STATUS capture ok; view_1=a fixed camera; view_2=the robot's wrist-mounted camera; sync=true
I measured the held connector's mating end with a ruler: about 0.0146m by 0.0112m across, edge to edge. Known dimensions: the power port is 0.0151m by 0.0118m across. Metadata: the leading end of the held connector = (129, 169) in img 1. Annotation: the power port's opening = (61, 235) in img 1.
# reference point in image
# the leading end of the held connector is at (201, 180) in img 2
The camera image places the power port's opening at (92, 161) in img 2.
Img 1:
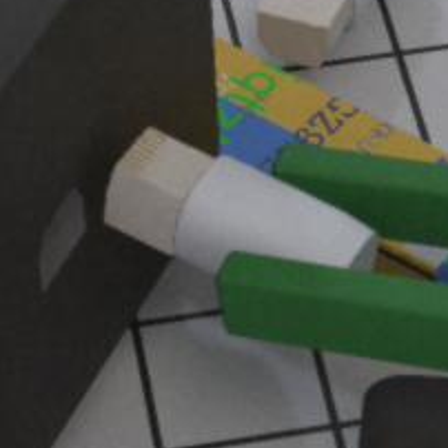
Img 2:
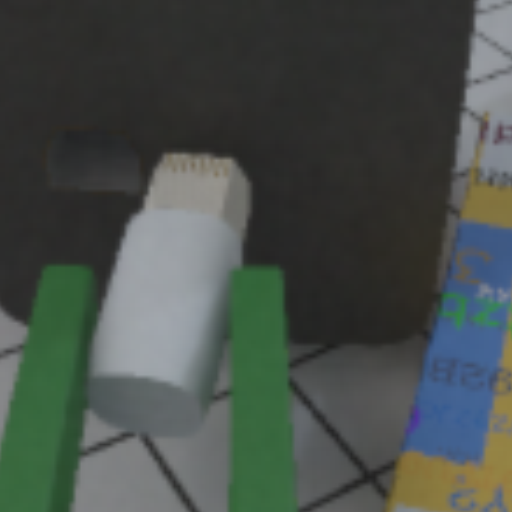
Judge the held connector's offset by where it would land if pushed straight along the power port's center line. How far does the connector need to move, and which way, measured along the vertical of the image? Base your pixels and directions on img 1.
13 mm toward the bottom
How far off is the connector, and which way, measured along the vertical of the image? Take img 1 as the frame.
13 mm toward the top
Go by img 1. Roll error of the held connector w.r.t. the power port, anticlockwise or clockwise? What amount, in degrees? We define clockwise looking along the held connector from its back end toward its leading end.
0°
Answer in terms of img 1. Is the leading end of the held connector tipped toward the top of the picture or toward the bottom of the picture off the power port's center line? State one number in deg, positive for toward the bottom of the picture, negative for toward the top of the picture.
-10
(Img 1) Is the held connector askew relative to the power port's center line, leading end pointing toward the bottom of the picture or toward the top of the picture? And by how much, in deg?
Up, 10°
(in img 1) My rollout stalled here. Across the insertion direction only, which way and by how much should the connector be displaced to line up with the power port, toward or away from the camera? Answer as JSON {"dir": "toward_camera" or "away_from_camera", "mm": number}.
{"dir": "toward_camera", "mm": 12}
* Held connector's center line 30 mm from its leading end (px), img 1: (292, 250)
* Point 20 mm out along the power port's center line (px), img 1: (177, 269)
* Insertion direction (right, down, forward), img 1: [-0.92, -0.24, 0.32]
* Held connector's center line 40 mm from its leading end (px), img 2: (145, 401)
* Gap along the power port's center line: 3 mm
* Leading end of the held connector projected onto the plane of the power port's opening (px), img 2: (203, 168)
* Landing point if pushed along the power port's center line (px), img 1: (111, 164)
